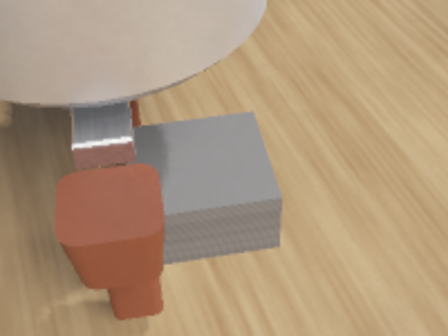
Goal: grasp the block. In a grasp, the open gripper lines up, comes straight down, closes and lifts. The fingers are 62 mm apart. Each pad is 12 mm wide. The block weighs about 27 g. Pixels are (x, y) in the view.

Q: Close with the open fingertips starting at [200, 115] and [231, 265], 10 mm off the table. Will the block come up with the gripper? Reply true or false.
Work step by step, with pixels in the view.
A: Way in: clear.
The fingers overlap it by 10 mm from their tips.
Width at the pads: 36 mm
Once gripped, the pads press on it head-on.
Weight: about 27 g
Center of mass: [199, 186], 4 mm horizontally from the middle of where it's gripped
The pads can hold that.
Answer: true
